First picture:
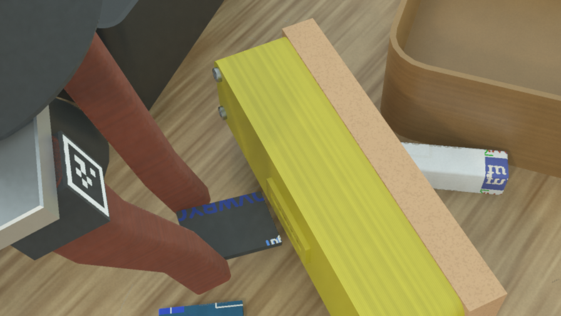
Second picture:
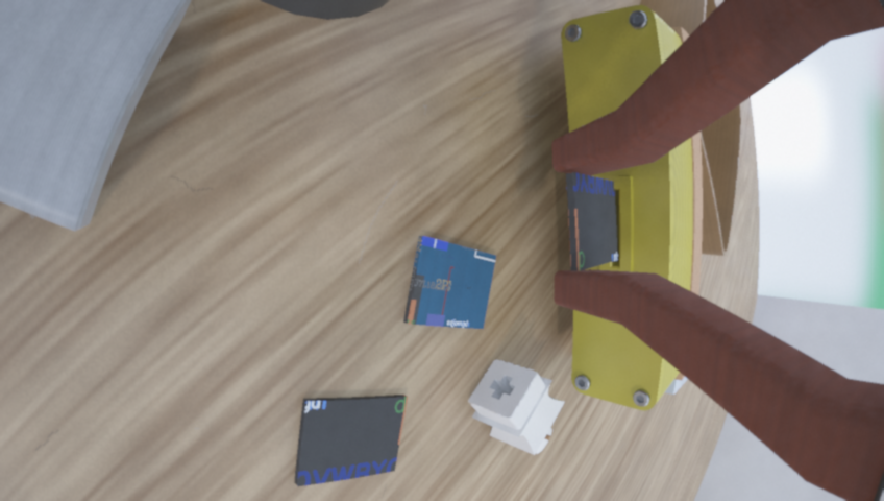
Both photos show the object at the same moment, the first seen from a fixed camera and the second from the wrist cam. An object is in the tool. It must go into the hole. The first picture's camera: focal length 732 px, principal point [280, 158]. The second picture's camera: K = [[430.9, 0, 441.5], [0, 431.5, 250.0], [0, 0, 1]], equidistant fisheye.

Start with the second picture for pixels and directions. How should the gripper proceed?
Swing the object's back end 3.8° down in the image and 7.2° away from the camera, pivoting on its leading end. Turn it 4.4° clockwise, as seen from its back end. Shift the object 2.5 mm down in the image and 2.0 mm away from the camera. Then guide it straight in.
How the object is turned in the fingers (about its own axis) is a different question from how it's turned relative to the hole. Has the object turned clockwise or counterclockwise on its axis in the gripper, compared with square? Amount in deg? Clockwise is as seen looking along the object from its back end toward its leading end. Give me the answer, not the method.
counterclockwise, 0.6°
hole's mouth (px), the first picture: [285, 221]
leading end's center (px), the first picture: [271, 217]
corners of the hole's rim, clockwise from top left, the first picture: [271, 193], [300, 246], [300, 250], [271, 197]
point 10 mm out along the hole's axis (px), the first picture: [259, 231]
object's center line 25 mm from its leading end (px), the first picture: [203, 234]
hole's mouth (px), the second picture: [615, 228]
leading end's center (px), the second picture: [613, 220]
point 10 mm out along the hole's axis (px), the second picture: [601, 232]
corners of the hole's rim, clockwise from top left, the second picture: [610, 189], [618, 189], [618, 267], [611, 266]
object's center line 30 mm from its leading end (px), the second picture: [575, 221]
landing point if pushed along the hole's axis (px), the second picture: [618, 219]
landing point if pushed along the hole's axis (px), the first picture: [281, 213]
